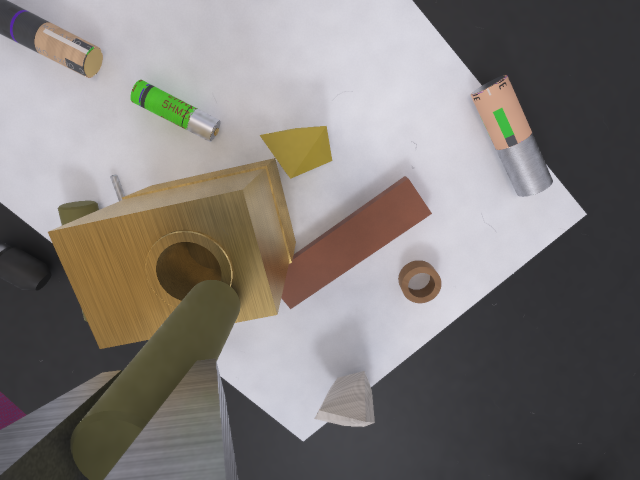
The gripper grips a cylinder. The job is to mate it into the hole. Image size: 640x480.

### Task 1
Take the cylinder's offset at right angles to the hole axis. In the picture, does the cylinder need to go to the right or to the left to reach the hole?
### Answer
It needs to go to the left.
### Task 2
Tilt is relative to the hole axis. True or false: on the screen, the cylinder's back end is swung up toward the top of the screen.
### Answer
True
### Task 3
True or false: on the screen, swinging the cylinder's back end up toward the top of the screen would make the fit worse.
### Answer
True
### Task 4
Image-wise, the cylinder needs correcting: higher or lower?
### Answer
Higher
